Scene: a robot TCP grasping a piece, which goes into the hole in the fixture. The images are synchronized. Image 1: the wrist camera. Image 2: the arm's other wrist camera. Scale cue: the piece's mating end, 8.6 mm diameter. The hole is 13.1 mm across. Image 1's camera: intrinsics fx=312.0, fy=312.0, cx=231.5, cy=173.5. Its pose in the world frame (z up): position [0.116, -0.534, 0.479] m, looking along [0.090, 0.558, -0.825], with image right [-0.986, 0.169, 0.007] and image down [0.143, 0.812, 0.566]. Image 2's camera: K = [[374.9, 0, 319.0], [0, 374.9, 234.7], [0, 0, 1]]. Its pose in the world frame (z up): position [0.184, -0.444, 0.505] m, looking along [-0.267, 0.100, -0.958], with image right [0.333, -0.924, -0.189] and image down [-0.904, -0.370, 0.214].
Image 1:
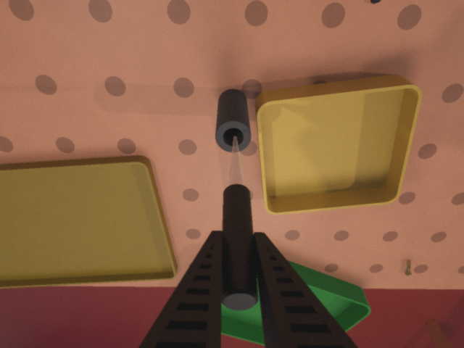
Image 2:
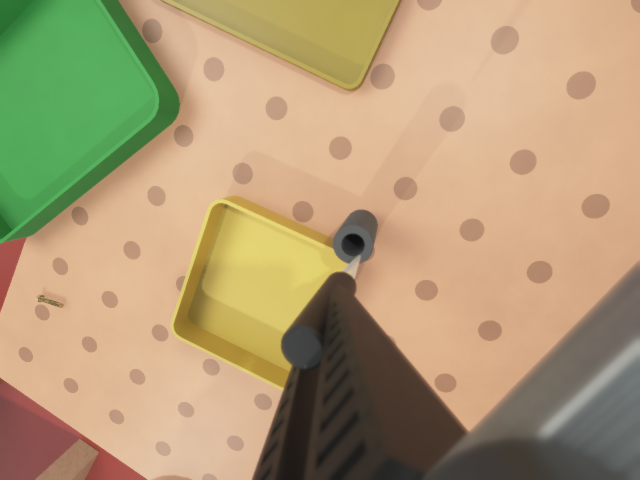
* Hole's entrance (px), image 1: [233, 137]
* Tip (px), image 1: [235, 137]
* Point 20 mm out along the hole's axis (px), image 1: [233, 153]
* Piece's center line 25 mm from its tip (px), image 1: [235, 161]
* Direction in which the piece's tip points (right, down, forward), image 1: [-0.01, -0.62, 0.79]
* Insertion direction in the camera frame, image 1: [-0.01, -0.57, 0.82]
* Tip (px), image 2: [359, 256]
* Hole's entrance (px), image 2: [352, 244]
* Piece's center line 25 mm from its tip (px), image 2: [351, 269]
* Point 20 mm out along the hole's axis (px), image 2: [348, 254]
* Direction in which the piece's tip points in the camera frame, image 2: [0.24, -0.18, 0.95]
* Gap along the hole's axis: 0.010 m
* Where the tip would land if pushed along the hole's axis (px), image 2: [360, 251]
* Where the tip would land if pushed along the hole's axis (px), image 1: [234, 129]
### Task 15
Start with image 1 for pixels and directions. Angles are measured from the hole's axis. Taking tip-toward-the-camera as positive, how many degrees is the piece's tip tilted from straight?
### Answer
3.7 degrees
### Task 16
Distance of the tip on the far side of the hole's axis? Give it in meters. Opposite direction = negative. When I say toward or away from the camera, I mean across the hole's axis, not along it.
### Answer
-0.006
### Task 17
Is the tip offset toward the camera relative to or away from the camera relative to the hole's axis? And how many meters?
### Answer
Toward, 0.006 m
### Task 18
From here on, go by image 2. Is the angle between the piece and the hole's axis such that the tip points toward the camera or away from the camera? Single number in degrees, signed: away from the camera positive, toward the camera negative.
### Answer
0.7
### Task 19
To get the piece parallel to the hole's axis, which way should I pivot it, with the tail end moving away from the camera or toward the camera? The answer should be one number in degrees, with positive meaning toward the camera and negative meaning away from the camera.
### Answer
-0.7
